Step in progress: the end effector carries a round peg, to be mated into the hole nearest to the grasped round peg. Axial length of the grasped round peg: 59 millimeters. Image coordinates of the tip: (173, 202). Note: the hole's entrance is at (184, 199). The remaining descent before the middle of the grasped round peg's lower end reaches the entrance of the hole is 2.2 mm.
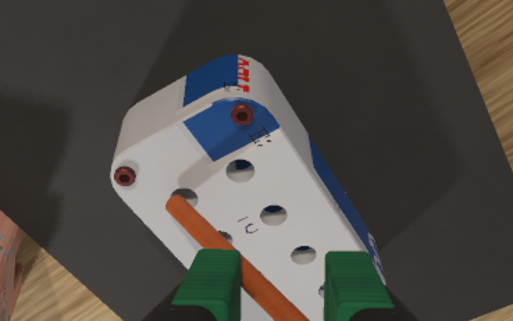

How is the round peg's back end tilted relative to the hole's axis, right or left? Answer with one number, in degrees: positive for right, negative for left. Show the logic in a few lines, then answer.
Tip at (173, 202)
30 mm back along its center line: (243, 272)
If it were straight, that would be at (163, 292)
The difference has a component of 78.7 px right
At about 4.74 px/mm, that's 78.7 / 4.74 = 16.6 mm
Its back end leans asin(16.6 / 30) = 34° that way, so its tip points left
Answer: 34

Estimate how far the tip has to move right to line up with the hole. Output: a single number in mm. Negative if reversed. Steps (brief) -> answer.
Tip at (173, 202), hole at (184, 199)
Gap along the axis ≈ 2.2 mm
Pushed straight in, it lands at (174, 197)
Its miss has a component of 10.0 px left
Scale that way ≈ 4.09 px/mm
Offset = 10.0 / 4.09 = 2.4 mm
Answer: 2.4

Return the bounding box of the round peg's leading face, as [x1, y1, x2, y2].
[166, 195, 180, 210]

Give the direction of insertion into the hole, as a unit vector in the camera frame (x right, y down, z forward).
[-0.05, -0.63, 0.77]

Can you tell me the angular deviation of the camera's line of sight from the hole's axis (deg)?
38°

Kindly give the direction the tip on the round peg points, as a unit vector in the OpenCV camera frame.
[-0.60, -0.51, 0.61]

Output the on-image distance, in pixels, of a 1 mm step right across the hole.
4.1
